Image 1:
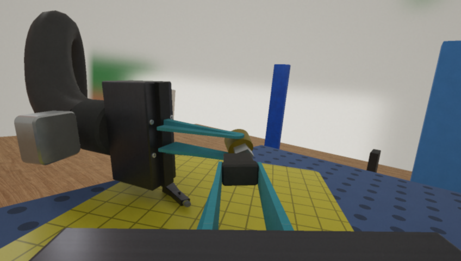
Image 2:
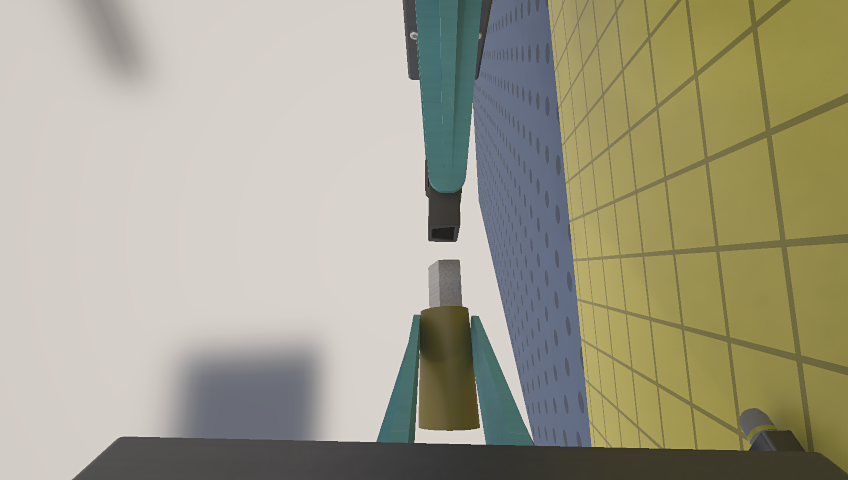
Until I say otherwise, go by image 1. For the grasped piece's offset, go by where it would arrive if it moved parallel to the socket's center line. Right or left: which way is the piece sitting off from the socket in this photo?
right
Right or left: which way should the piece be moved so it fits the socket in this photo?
left
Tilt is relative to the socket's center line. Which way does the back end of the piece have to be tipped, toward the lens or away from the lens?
Toward the lens
